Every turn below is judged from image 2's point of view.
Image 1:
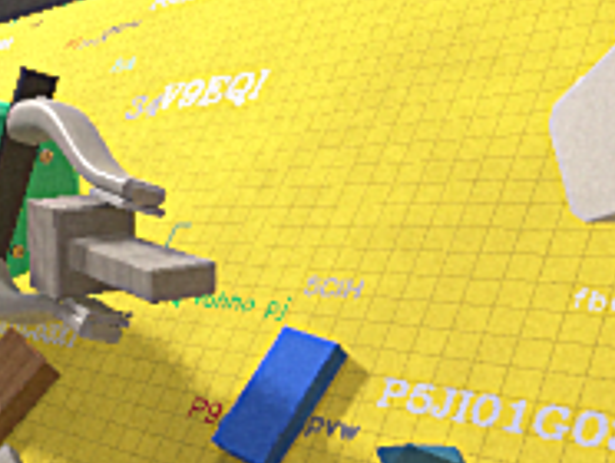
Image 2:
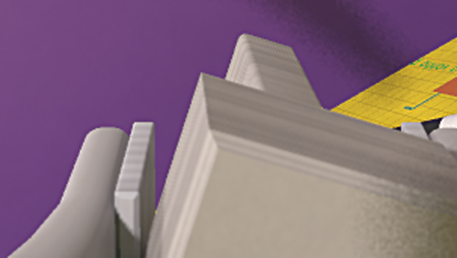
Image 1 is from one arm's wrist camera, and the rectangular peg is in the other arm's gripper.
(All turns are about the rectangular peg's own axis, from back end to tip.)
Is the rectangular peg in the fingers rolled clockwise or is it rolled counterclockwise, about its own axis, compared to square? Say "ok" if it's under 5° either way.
clockwise
